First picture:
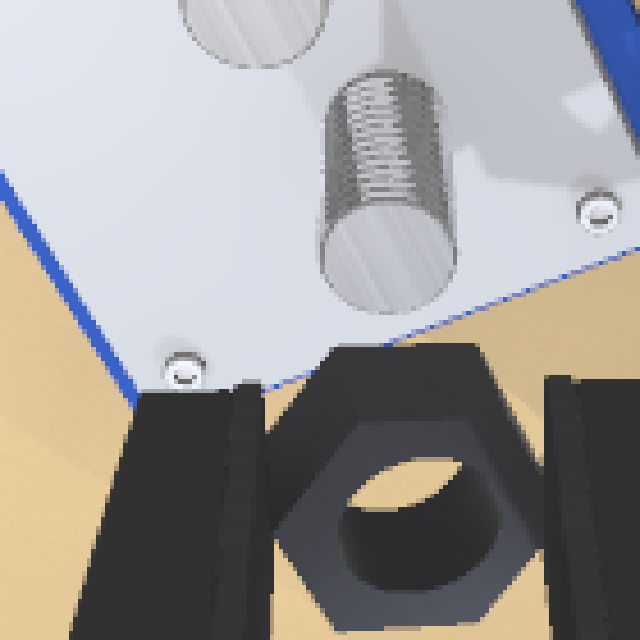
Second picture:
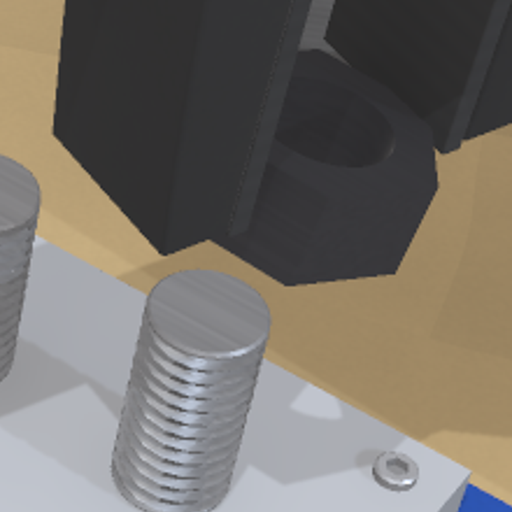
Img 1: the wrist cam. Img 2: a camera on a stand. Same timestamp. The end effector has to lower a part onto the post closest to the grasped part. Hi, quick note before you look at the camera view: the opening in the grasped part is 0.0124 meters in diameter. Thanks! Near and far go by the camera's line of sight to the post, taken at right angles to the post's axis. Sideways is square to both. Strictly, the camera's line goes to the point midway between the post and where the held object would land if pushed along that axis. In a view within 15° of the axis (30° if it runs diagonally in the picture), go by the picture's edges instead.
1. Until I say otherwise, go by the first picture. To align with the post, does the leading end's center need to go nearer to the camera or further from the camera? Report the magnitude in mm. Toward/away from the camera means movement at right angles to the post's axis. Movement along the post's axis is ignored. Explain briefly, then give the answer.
The first picture: leading end at (391, 446), post at (388, 259)
The second picture: leading end at (282, 210), post at (208, 310)
Let g be the gap along the axis, d the offset away from the first picture's camera, and s the offset to the right in the first picture
s ≈ 0.1 mm
In the first picture it looks 14.5 mm out along the axis: 0.52 g + 0.85 d = 14.5
In the second picture it looks 10.1 mm out along the axis: 0.71 g - 0.5 d + 0.5 s = 10.1
Solving: g = 18.3 mm, d = 5.9 mm
Answer: Nearer, 5.9 mm
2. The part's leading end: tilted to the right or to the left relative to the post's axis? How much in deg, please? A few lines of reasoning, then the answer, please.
Leading end at (391, 446)
10 mm back along its center line: (419, 525)
If it were straight, that would be at (393, 527)
The difference has a component of 26.8 px to the right
At about 13.58 px/mm, that's 26.8 / 13.58 = 2.0 mm
Its back end leans asin(2.0 / 10) = 12° that way, so its leading end points to the left
Answer: Left, 12°
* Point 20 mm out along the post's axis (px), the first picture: (390, 396)
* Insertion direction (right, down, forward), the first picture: [-0.01, -0.51, 0.86]
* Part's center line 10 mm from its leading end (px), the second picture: (323, 122)
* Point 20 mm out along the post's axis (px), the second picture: (245, 156)
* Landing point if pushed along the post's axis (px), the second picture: (246, 351)
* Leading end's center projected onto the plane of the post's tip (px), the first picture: (389, 317)
